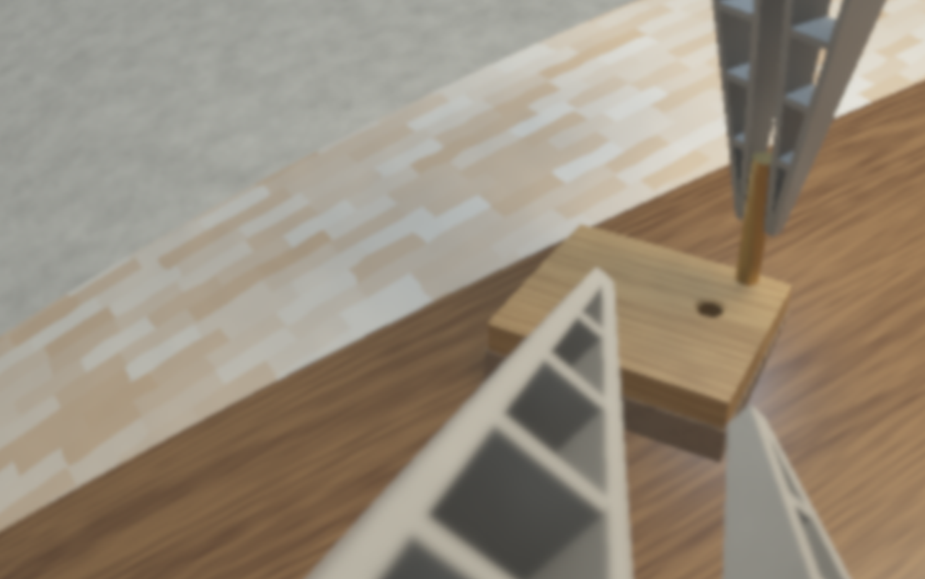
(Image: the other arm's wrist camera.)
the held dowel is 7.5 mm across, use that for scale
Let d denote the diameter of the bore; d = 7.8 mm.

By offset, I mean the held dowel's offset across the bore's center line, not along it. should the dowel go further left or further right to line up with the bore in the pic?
further left
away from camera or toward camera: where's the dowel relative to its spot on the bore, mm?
away from camera, 12.0 mm
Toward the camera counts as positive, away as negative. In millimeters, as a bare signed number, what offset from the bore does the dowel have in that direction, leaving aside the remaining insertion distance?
-12.0
